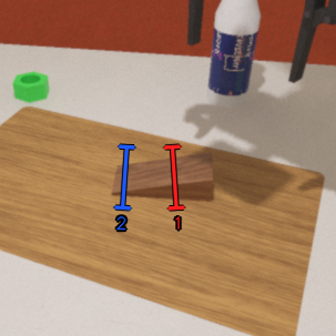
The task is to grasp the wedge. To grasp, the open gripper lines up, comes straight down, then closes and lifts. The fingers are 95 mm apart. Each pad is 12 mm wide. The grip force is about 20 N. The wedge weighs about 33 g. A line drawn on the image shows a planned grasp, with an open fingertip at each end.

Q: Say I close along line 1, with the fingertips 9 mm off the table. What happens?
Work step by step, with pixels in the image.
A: Open fingertips: (176, 207) and (172, 147)
Way in: clear.
The fingers overlap it by 10 mm from their tips.
Width at the pads: 43 mm
Once gripped, the pads press on it head-on.
Weight: about 33 g
Center of mass: (174, 177), 0 mm horizontally from the middle of where it's gripped
The pads can hold that.
Answer: It's held firmly, and lifts cleanly.
